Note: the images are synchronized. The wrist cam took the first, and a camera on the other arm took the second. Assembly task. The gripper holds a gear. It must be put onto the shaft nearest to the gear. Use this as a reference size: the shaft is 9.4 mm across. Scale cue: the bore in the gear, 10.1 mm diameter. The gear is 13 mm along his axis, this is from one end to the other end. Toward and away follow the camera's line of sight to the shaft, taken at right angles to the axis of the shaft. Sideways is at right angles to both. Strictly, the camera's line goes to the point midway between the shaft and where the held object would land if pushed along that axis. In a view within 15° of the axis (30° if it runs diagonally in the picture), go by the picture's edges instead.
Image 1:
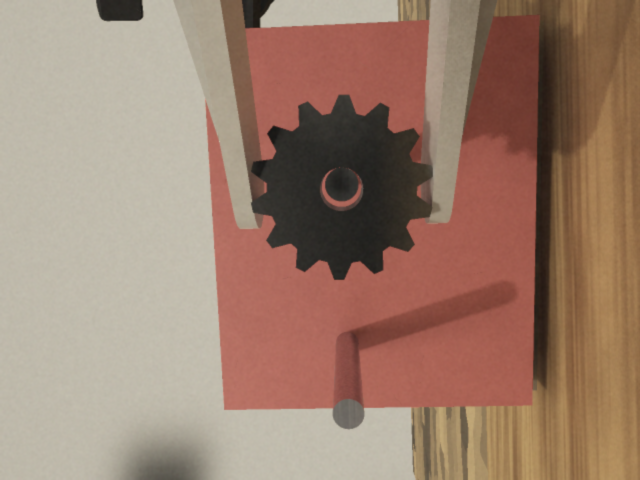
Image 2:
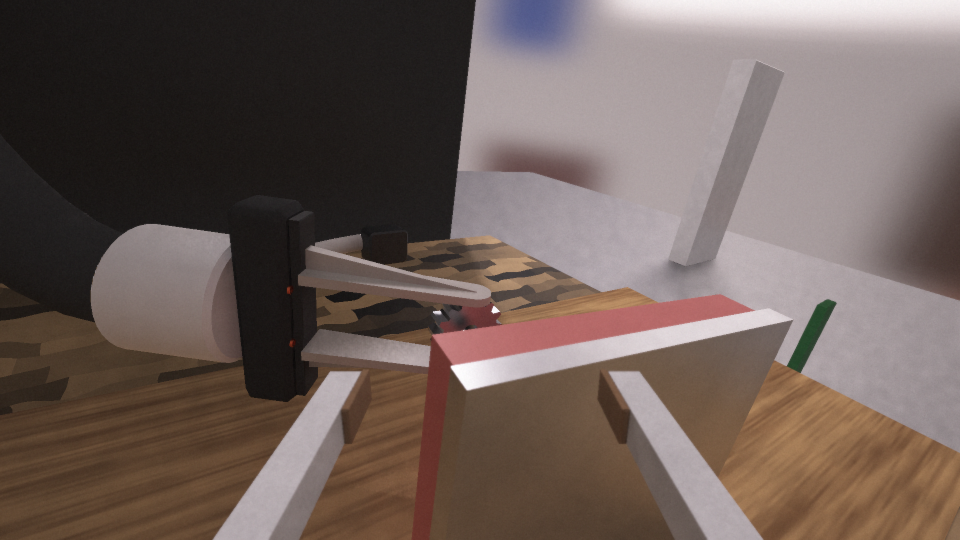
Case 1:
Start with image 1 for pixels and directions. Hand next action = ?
It's lined up and straight, so push it straight on.
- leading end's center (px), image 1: (341, 187)
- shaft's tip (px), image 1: (341, 184)
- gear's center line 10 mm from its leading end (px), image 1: (341, 188)
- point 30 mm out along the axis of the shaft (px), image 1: (341, 189)
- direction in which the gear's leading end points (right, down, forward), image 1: [0.04, -0.14, 0.99]
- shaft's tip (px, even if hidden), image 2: (478, 342)
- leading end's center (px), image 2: (470, 332)
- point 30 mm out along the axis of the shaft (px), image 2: (457, 317)
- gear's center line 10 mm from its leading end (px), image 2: (463, 324)
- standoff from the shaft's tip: 11.4 mm
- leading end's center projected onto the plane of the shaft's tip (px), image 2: (479, 342)
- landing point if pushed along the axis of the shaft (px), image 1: (341, 185)
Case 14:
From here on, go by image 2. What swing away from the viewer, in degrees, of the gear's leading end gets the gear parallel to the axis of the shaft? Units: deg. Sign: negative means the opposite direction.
0
